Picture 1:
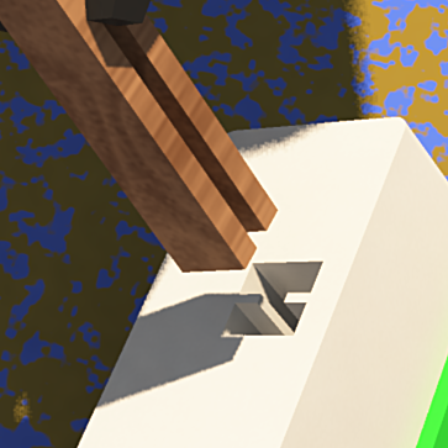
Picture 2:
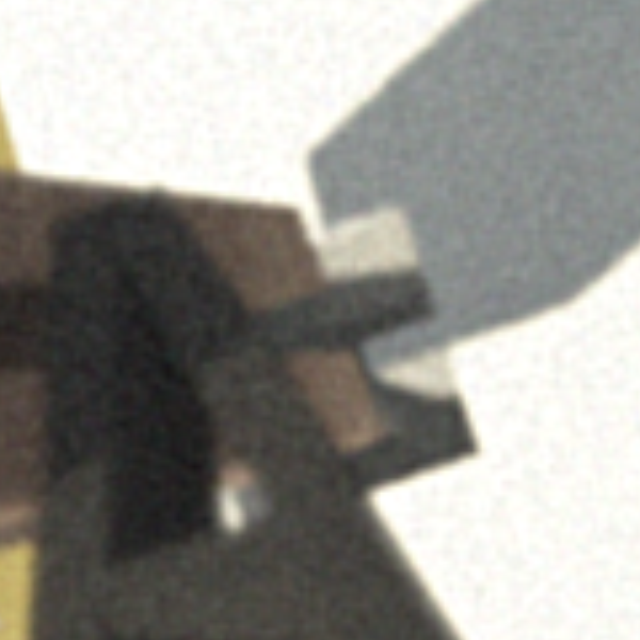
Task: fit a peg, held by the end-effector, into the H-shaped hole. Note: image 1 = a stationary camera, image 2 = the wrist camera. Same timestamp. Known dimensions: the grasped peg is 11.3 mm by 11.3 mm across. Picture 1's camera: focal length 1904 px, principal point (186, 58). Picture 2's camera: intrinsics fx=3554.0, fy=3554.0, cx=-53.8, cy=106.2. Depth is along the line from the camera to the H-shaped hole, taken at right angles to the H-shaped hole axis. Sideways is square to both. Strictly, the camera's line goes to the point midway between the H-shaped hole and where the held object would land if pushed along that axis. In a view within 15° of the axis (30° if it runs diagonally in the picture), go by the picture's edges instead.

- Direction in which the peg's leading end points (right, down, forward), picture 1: [0.49, 0.74, 0.46]

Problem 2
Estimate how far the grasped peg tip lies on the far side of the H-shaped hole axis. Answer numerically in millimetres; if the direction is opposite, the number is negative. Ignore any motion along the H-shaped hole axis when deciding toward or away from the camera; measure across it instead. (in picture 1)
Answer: -0.6

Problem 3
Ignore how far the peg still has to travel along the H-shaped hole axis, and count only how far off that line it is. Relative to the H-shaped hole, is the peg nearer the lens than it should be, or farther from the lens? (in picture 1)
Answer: Nearer
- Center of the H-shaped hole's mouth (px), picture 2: (322, 375)
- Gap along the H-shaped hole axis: 13.2 mm
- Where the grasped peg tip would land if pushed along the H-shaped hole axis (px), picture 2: (307, 382)

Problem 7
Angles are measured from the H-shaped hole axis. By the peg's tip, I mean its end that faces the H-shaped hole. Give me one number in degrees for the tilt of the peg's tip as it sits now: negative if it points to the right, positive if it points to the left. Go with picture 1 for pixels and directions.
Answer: +4.2°
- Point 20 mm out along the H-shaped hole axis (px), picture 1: (200, 212)

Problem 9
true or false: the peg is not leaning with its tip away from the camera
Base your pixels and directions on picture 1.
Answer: true

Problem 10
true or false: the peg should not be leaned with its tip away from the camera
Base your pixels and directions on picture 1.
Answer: false
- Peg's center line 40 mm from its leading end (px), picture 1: (80, 27)
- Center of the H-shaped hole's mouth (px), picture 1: (272, 298)
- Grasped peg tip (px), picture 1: (230, 241)
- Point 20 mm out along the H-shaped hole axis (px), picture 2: (201, 339)
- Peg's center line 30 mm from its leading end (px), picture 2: (46, 372)
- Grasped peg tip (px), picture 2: (229, 360)

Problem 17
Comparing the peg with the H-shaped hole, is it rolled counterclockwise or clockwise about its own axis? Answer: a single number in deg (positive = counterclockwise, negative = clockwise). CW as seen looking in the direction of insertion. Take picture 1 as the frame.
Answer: 0.0
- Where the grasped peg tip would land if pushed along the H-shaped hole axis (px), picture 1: (277, 297)

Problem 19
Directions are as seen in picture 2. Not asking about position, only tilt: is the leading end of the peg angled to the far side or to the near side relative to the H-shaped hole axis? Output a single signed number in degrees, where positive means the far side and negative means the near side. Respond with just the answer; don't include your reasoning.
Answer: +5.0

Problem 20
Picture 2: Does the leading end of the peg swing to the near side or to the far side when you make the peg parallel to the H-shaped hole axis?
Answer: Near side
